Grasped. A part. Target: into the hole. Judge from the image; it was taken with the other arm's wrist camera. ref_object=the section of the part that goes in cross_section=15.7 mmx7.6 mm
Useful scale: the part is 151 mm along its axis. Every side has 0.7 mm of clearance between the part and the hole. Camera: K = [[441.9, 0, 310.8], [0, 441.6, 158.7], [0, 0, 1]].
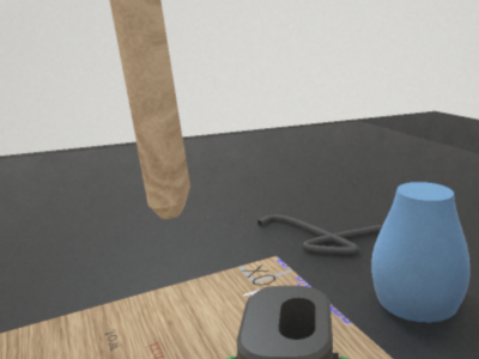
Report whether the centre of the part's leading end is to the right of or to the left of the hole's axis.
left

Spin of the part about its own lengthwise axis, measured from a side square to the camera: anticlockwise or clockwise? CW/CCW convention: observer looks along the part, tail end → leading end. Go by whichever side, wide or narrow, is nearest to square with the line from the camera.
clockwise

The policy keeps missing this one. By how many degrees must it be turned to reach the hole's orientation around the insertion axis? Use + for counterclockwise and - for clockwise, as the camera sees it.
-3.8°

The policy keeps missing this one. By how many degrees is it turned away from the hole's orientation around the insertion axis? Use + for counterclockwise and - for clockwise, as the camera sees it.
3.8°

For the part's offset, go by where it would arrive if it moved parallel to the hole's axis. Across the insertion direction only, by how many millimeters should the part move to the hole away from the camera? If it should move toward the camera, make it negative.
-8.5 mm

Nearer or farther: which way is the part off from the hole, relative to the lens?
Farther

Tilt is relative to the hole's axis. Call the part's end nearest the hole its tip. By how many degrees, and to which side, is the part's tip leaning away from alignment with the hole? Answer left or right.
4.1 degrees, right

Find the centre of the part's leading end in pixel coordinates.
(173,210)

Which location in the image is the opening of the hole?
(297,317)

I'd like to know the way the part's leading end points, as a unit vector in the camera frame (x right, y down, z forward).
[0.07, 0.95, 0.30]

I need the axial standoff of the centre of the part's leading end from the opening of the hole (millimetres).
26.7 mm

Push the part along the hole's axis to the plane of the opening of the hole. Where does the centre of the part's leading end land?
(181,309)

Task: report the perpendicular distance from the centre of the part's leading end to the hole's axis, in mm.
29.5 mm
